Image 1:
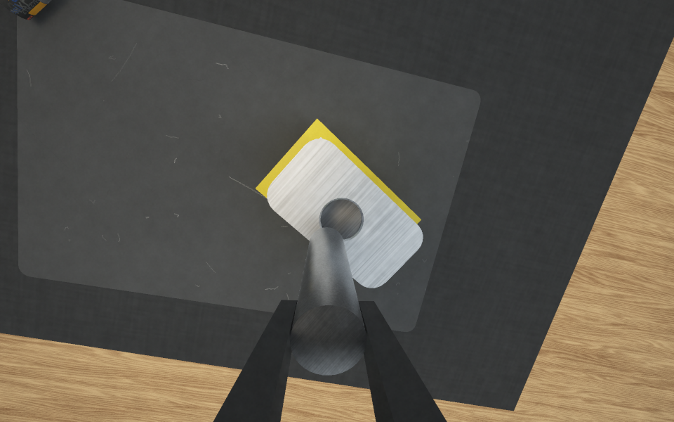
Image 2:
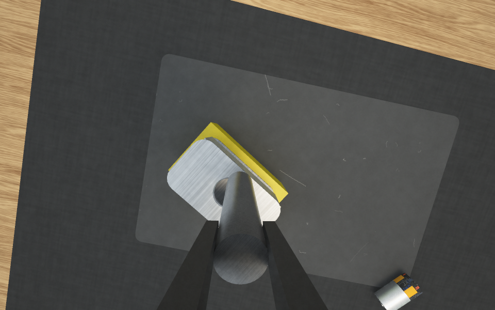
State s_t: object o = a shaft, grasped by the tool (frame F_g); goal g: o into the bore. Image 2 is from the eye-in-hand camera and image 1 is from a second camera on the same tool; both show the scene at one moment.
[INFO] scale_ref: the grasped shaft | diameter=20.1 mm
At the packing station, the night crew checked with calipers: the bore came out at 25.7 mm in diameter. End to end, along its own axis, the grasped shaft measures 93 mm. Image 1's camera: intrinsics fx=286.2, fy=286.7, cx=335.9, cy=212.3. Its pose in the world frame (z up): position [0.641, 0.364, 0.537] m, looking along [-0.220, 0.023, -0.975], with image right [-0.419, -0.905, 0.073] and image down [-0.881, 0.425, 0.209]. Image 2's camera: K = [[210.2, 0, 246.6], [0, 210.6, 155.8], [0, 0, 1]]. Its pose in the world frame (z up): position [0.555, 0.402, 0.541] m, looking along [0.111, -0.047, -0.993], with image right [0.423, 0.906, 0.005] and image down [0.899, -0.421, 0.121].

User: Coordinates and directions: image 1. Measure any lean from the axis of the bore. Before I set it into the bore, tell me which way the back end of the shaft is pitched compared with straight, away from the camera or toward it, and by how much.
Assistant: Toward the camera by 3°

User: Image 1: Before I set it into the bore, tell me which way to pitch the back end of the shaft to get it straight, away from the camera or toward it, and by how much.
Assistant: Away from the camera by 3°

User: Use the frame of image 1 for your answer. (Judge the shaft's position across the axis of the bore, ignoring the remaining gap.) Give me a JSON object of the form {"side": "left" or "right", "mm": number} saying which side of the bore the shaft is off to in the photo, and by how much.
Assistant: {"side": "left", "mm": 12}

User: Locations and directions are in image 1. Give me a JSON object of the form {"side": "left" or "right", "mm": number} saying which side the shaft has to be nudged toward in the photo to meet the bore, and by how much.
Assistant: {"side": "right", "mm": 12}

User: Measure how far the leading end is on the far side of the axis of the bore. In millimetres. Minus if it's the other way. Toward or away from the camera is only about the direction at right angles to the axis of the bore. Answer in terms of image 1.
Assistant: 9

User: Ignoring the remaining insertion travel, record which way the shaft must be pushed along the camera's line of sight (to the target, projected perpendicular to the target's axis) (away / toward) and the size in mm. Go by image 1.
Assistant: Toward, 9 mm

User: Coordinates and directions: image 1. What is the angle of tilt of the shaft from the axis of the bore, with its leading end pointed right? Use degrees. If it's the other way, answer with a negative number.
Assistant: 1
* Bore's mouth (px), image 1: (341, 220)
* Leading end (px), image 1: (326, 244)
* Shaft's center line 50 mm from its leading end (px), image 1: (327, 277)
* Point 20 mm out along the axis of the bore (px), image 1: (344, 228)
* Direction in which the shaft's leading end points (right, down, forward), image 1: [-0.04, -0.17, 0.99]
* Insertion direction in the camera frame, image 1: [-0.07, -0.21, 0.98]
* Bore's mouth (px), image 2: (228, 193)
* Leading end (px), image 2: (239, 183)
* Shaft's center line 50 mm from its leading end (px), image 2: (240, 210)
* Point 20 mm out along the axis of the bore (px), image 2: (226, 201)
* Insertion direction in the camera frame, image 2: [0.00, -0.12, 0.99]
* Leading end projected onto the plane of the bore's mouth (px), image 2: (240, 180)
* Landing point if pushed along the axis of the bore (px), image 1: (325, 238)

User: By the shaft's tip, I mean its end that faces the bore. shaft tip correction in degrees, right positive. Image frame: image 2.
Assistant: 2
